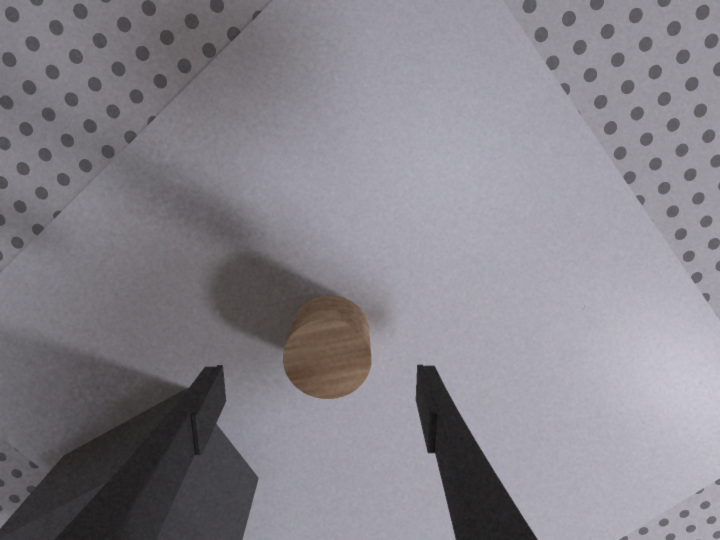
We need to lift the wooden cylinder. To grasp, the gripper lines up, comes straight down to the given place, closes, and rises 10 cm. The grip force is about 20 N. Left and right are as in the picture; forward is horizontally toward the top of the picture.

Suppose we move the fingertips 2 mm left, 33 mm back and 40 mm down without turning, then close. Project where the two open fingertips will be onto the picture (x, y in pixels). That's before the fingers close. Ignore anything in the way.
(252, 402) and (397, 402)

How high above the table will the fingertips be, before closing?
9 mm

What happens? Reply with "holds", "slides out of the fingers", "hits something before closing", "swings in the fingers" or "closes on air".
closes on air

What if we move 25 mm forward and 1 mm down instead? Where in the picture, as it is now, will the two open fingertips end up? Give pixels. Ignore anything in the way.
(218, 308) and (418, 308)
